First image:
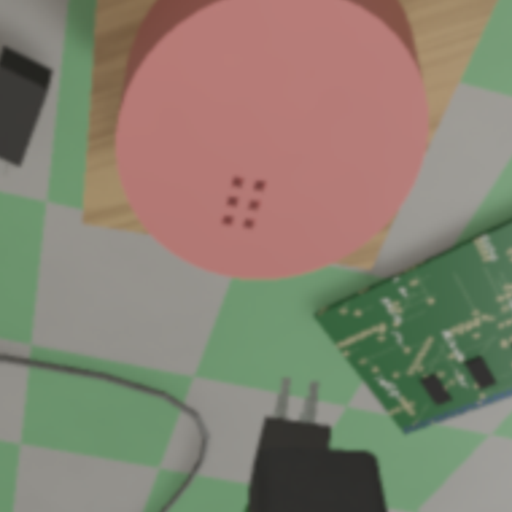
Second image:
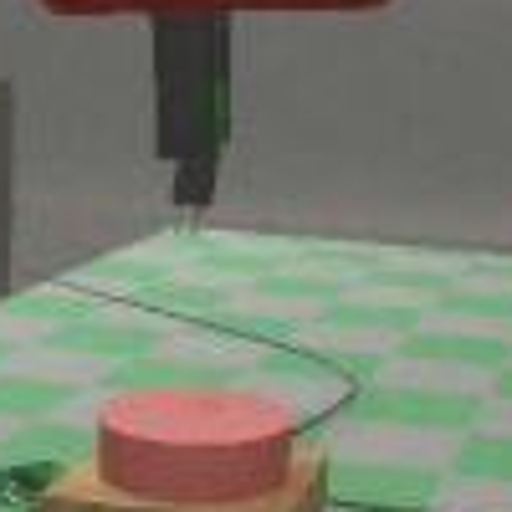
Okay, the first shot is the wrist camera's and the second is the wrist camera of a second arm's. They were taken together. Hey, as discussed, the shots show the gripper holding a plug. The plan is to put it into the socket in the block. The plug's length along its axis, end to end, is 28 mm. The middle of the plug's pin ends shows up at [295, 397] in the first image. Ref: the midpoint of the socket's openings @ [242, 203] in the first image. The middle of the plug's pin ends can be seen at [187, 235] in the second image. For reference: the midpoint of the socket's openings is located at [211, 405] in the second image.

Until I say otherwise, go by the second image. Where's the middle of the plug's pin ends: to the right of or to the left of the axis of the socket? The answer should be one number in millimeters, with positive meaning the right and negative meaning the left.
-7
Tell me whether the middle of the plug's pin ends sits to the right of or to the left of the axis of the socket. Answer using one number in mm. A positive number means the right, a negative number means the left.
-7
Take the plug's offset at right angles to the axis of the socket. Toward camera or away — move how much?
1 mm away from the camera.
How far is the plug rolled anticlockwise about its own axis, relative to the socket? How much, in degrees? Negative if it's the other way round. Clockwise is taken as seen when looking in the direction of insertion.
7
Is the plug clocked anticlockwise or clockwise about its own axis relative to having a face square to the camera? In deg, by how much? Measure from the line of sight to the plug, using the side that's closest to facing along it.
Hard to tell from this view: somewhere between 27° clockwise and 42° anticlockwise. I'd look again from closer, or from another side.
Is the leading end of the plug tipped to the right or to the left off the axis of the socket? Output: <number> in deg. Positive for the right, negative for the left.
-7
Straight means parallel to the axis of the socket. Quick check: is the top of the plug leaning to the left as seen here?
No.
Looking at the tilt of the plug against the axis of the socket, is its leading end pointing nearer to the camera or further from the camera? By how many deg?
5° nearer
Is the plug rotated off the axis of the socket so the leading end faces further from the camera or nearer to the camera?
nearer
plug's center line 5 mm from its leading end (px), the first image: [291, 430]
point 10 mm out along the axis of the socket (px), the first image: [242, 245]
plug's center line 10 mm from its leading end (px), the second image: [193, 192]
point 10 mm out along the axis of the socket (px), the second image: [212, 364]
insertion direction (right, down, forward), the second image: [-0.04, 0.98, 0.18]
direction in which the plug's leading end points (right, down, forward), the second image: [-0.15, 0.99, 0.08]
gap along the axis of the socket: 41 mm
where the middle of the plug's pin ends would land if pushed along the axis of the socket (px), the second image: [182, 405]
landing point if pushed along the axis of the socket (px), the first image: [287, 195]
